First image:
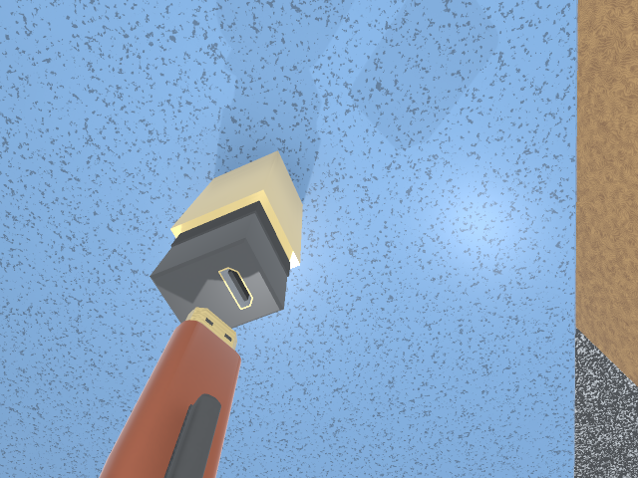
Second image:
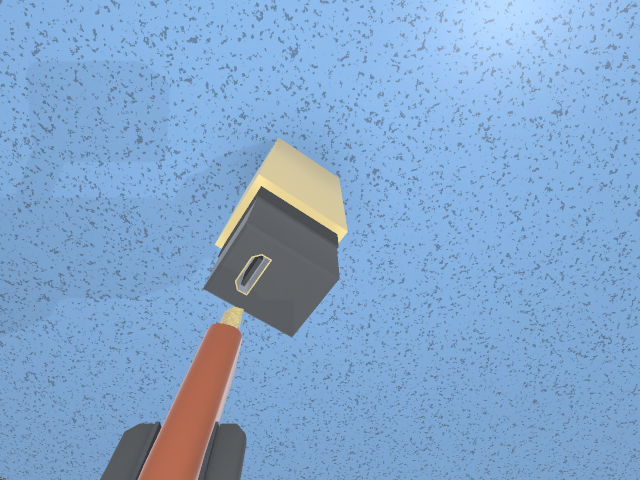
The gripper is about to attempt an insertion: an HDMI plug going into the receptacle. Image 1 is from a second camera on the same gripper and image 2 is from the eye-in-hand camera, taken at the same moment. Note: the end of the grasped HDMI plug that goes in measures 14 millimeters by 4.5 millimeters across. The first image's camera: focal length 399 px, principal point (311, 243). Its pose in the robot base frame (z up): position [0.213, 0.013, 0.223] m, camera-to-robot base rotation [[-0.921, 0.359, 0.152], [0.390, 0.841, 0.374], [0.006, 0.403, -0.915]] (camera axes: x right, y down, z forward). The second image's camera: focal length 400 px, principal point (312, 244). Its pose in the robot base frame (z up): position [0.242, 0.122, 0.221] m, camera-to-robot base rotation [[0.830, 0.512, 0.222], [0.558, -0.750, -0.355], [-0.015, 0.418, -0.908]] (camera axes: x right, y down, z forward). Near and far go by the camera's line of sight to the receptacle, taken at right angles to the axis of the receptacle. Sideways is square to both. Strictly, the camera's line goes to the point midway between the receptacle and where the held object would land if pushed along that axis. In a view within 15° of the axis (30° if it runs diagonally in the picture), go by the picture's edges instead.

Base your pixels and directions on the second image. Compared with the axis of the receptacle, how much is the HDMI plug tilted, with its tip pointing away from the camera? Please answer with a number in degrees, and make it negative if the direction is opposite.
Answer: -1
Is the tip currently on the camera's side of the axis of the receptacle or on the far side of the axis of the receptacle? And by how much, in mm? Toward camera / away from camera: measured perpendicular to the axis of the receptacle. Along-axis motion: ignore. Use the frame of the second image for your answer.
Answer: 3 mm to the far side
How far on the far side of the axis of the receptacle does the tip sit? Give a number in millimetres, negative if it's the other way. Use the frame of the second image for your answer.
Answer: 3
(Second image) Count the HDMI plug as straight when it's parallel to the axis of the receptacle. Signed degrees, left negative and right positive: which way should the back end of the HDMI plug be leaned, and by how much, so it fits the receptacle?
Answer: +2°
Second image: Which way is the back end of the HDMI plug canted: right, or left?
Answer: It's canted left.
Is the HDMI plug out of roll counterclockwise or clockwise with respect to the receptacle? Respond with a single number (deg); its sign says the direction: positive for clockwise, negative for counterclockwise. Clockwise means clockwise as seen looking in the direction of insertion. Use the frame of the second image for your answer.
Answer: -19
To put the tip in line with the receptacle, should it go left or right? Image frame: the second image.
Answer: Right
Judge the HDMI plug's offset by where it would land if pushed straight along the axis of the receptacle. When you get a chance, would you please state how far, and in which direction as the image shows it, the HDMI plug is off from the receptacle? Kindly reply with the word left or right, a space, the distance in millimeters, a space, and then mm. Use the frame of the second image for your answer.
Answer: left 1 mm
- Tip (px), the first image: (216, 325)
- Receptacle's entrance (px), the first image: (237, 287)
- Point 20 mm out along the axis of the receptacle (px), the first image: (225, 325)
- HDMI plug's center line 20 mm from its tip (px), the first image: (196, 379)
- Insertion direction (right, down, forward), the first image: [-0.01, -0.40, 0.91]
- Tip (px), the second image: (230, 328)
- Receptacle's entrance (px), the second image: (251, 273)
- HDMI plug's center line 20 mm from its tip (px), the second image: (207, 387)
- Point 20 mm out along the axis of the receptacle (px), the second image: (239, 310)
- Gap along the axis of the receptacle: 24 mm
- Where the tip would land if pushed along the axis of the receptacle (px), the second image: (246, 281)
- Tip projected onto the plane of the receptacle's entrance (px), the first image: (232, 279)
